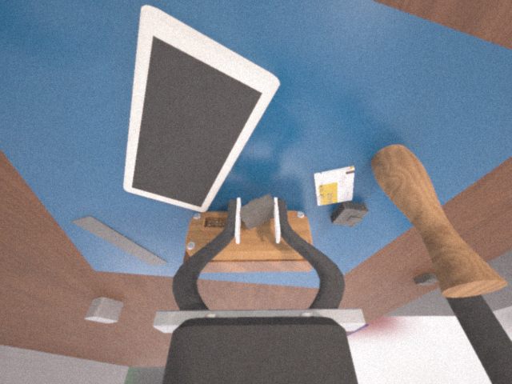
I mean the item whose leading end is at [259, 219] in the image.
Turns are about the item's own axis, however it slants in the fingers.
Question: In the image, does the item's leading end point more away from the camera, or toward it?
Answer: Away
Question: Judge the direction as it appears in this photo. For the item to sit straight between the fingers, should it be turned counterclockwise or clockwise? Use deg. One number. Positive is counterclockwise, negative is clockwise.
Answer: -24.6
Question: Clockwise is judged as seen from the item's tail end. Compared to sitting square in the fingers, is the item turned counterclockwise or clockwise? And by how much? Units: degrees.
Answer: 24.6° counterclockwise
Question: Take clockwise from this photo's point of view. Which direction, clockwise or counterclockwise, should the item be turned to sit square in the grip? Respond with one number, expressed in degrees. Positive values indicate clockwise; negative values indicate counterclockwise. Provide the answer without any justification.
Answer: 24.6
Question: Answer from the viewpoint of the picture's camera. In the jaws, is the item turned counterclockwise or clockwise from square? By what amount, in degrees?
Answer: 24.6° counterclockwise
